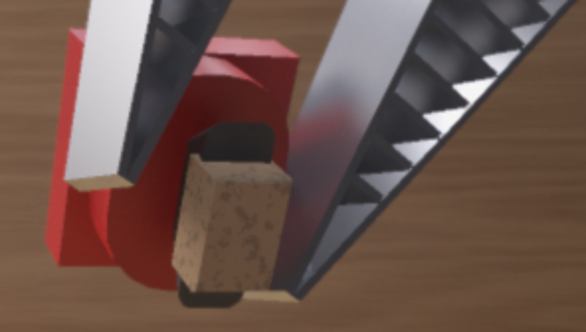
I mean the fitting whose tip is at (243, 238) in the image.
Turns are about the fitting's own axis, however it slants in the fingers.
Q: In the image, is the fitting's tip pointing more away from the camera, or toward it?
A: toward
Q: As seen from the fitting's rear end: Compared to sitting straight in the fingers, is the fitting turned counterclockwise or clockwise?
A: clockwise
